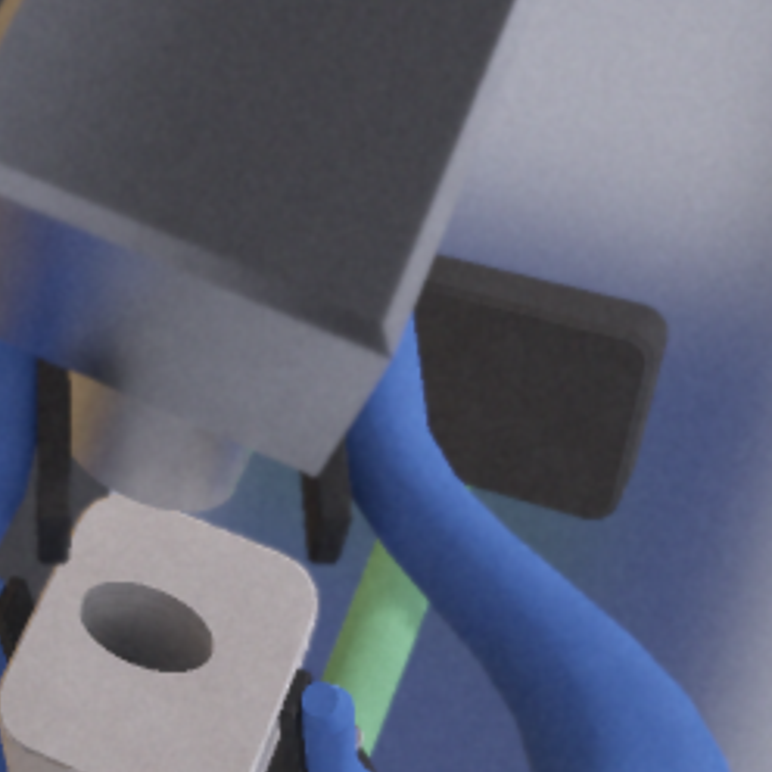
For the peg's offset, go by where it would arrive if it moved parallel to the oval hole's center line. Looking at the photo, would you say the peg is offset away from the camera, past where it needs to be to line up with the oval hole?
No
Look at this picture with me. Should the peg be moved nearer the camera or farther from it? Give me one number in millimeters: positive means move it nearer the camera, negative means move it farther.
-3.3 mm
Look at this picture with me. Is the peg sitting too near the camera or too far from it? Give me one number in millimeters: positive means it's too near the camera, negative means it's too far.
+3.3 mm
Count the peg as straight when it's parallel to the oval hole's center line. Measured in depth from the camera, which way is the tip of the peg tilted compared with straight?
Away from the camera
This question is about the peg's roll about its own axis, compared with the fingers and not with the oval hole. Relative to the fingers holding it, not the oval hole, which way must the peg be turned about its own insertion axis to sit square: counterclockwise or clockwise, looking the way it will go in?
Counterclockwise
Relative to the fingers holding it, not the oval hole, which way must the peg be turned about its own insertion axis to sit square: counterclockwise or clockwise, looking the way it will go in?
Counterclockwise
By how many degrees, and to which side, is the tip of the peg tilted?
3° to the left
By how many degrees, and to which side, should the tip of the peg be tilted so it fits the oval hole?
3° to the right
